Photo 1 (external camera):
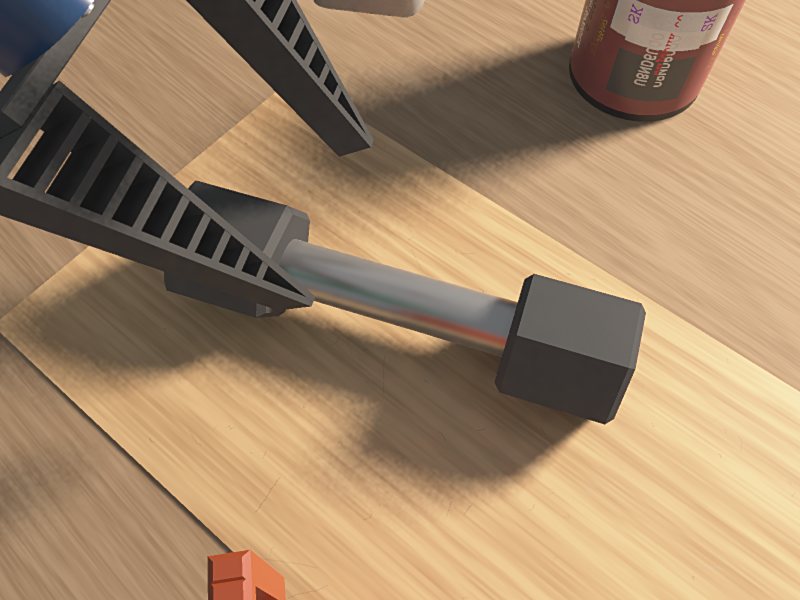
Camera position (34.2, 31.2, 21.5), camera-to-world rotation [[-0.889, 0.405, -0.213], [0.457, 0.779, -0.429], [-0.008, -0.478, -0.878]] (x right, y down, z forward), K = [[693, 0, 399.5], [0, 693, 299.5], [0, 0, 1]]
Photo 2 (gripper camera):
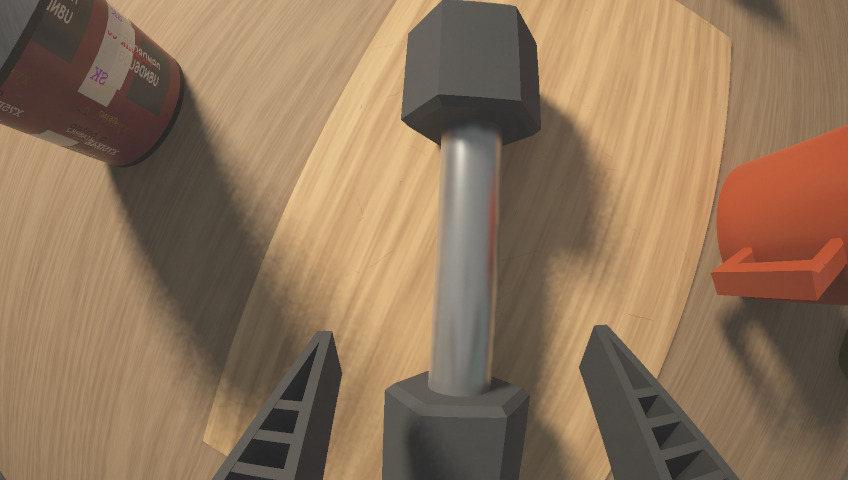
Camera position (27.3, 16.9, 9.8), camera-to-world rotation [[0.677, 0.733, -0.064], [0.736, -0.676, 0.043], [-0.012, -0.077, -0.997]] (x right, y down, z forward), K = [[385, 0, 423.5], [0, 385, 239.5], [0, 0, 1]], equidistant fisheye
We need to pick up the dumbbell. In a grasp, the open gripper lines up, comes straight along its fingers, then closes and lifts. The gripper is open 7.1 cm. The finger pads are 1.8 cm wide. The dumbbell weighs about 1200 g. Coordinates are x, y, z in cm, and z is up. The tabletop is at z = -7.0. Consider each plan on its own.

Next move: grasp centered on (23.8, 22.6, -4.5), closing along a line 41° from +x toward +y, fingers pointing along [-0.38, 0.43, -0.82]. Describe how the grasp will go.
It swings in the fingers, since they grip too far from its center of mass.

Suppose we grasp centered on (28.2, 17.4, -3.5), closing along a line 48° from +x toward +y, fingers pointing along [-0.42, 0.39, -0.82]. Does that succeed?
No.
